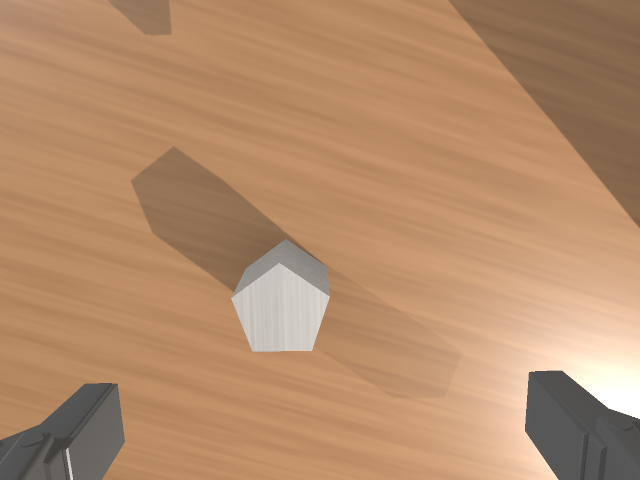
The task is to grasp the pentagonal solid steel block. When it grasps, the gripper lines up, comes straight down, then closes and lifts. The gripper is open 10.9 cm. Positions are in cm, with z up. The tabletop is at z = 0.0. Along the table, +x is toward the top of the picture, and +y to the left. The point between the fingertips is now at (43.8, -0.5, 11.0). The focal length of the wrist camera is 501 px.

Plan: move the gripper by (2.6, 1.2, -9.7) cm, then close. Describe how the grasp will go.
A finger catches its edge, and pushes it aside.
